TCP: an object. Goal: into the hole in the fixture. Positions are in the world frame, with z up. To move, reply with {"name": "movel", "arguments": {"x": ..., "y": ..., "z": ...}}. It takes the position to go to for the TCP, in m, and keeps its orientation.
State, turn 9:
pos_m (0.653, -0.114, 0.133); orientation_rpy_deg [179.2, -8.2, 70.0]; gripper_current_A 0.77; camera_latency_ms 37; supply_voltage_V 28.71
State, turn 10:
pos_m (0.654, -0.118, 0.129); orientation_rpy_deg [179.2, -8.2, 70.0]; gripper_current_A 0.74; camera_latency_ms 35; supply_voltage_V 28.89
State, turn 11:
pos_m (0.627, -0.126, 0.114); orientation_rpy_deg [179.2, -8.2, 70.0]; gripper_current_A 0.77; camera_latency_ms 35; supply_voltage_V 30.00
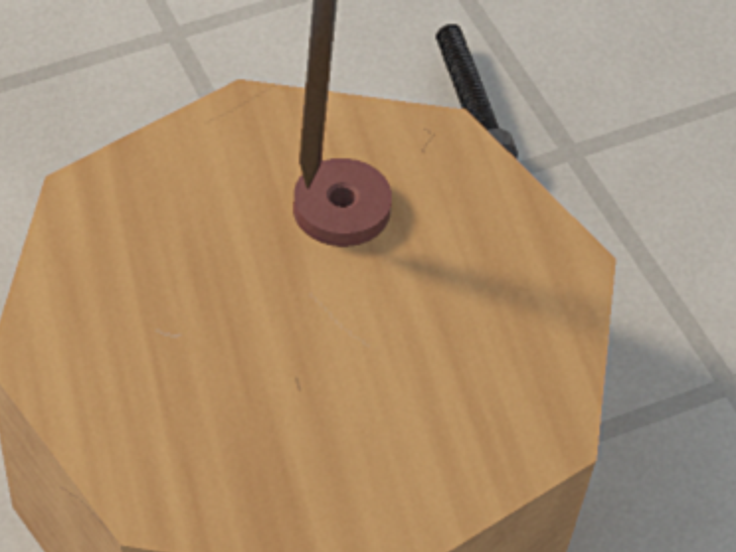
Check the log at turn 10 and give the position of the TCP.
(0.654, -0.118, 0.129)
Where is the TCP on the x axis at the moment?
0.627 m
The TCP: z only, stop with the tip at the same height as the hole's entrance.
{"name": "movel", "arguments": {"x": 0.627, "y": -0.126, "z": 0.110}}
